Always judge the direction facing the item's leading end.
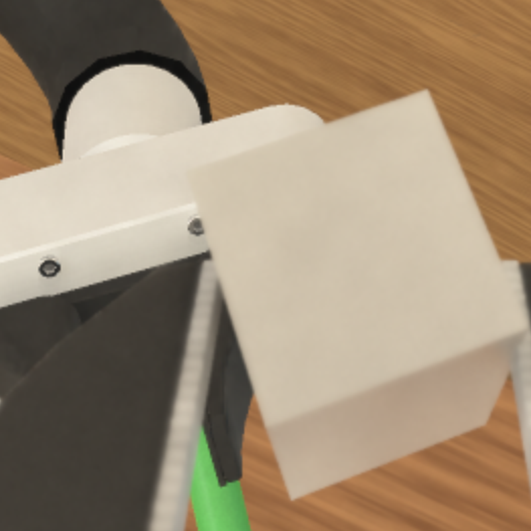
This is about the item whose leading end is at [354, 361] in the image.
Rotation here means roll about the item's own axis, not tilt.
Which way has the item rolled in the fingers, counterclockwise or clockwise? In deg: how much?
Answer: Clockwise, 20°
